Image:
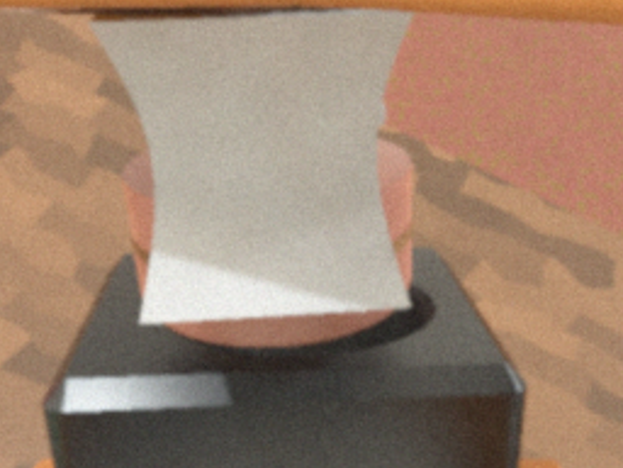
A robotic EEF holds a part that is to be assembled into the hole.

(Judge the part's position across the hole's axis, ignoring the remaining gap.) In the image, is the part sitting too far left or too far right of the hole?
Left
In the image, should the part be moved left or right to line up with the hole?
Right
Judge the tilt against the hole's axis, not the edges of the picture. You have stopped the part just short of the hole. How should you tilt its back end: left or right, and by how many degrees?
Right, 1.7°
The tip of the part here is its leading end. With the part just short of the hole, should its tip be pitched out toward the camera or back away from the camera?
Out toward the camera
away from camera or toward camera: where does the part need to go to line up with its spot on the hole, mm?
away from camera, 6.9 mm
